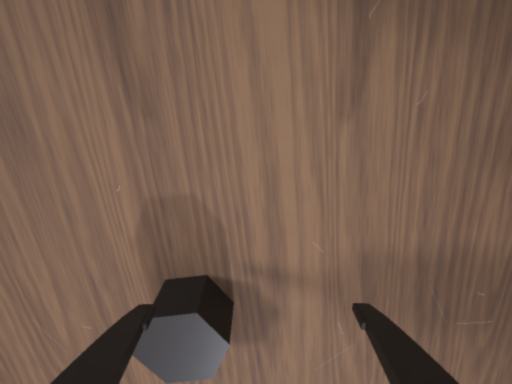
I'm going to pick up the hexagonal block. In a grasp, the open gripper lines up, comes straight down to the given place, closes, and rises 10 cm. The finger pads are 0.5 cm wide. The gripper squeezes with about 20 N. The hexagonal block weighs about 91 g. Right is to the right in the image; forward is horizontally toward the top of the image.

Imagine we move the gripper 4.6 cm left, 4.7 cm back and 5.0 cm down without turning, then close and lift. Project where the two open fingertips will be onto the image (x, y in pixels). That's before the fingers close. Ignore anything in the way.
(125, 309) and (262, 309)

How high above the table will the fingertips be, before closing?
0.4 cm

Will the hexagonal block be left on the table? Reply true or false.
false
